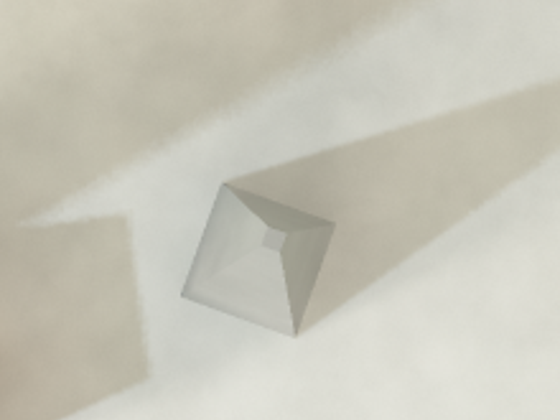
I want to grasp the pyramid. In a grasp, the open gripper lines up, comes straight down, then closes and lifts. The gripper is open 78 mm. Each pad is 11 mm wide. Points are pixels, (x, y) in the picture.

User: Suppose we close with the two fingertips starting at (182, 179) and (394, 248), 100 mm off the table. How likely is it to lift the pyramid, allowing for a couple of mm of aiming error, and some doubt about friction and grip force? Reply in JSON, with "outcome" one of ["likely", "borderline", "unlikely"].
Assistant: {"outcome": "borderline"}
